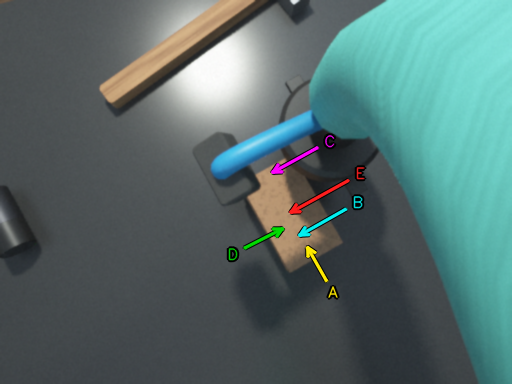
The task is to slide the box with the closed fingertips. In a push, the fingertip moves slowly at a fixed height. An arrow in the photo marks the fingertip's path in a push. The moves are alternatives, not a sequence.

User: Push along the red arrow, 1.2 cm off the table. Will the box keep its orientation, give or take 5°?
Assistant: Yes

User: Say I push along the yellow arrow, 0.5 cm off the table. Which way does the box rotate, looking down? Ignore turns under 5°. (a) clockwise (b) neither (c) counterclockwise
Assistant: b
